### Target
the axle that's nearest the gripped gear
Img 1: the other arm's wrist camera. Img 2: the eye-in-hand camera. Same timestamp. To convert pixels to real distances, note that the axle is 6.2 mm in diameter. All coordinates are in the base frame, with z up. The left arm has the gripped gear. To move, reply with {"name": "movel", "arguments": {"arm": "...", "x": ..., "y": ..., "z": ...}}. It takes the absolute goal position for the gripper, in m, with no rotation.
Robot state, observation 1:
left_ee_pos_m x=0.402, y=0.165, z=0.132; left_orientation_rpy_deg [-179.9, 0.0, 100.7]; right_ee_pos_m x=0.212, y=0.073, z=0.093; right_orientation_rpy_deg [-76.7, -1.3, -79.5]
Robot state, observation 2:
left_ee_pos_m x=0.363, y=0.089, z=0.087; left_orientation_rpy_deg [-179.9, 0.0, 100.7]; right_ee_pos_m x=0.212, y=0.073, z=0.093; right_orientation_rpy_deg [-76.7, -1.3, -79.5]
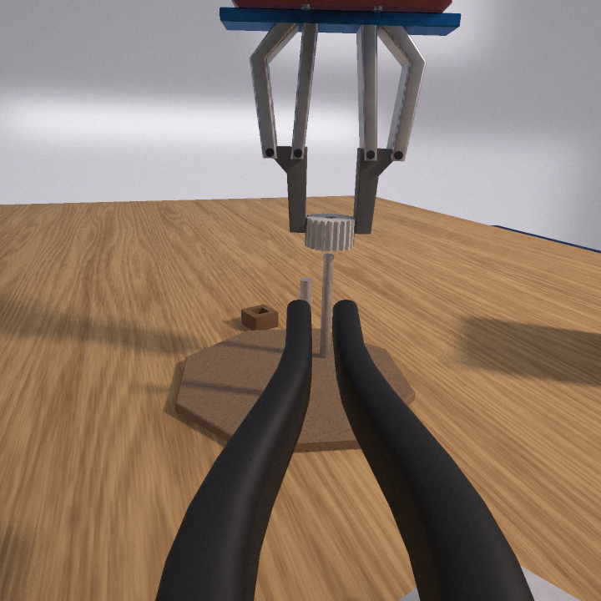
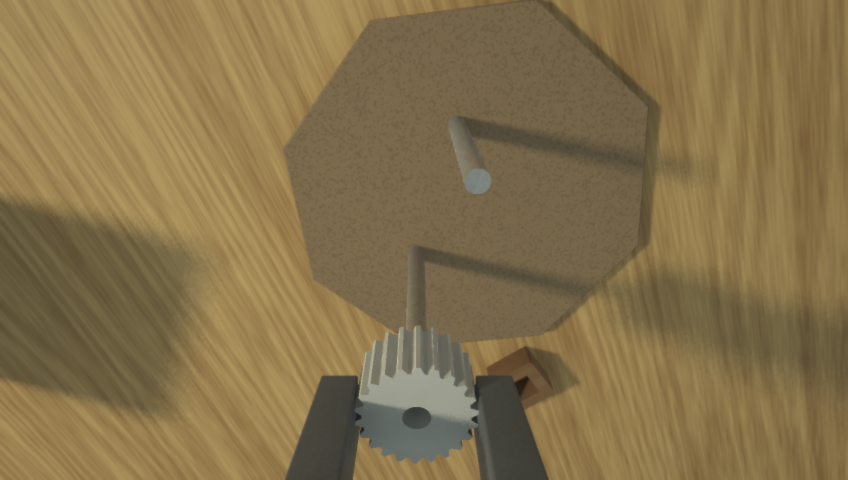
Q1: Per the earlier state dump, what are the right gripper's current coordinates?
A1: x=0.212, y=0.073, z=0.093

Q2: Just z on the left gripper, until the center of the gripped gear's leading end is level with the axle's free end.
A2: {"name": "movel", "arguments": {"arm": "left", "x": 0.363, "y": 0.089, "z": 0.081}}

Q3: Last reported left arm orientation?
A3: [-179.9, 0.0, 100.7]

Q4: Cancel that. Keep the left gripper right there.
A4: {"name": "movel", "arguments": {"arm": "left", "x": 0.363, "y": 0.089, "z": 0.087}}
